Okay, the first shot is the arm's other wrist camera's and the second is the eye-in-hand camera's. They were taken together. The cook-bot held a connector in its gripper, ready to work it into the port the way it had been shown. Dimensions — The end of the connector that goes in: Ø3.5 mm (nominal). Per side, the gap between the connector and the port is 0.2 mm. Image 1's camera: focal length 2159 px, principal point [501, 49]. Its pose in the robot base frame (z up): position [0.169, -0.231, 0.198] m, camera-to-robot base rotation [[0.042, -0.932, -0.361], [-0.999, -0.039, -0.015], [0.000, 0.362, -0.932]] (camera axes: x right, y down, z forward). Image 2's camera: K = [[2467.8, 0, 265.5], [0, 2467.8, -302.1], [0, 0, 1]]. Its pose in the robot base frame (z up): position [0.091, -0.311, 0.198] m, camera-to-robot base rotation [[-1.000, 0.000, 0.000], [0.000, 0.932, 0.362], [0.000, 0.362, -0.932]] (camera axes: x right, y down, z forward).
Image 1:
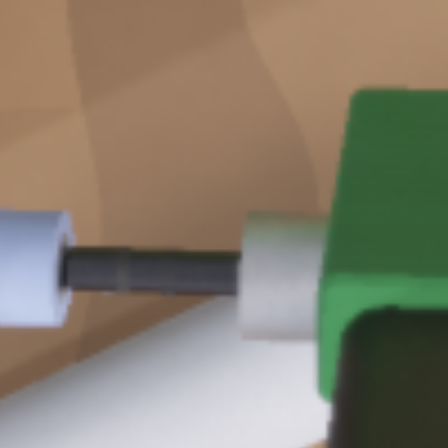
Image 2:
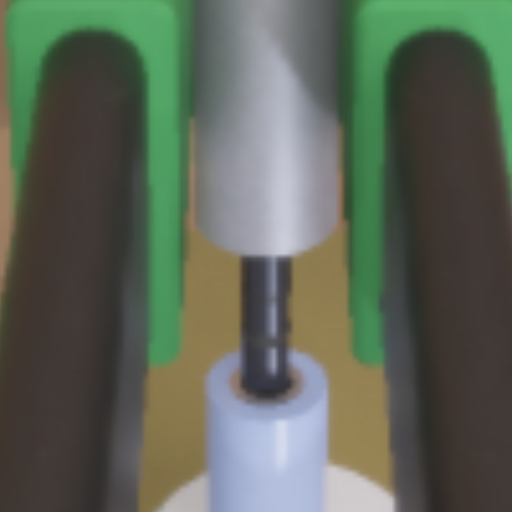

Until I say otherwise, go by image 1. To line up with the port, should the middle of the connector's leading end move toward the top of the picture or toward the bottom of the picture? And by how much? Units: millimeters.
0 mm
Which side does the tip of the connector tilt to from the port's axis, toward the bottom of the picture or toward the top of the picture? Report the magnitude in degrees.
0°
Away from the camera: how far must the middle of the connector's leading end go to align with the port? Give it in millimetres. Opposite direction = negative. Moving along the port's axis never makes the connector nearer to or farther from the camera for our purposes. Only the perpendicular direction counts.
0
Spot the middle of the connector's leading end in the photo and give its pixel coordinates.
[64, 268]
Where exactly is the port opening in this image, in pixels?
[62, 268]
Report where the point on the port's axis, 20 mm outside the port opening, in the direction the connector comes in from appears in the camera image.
[322, 278]
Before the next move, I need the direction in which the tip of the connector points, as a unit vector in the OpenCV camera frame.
[-1.00, -0.04, -0.02]
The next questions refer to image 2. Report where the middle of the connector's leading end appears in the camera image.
[266, 381]
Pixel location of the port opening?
[266, 383]
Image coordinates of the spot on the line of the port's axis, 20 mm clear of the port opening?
[266, 144]
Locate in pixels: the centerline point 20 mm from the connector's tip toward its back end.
[266, 142]
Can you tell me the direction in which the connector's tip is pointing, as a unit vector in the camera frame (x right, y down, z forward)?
[0.00, 0.93, 0.36]
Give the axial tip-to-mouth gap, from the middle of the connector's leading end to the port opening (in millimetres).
0
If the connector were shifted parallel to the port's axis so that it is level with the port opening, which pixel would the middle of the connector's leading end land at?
[266, 383]
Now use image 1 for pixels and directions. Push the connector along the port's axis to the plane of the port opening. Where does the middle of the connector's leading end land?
[62, 267]
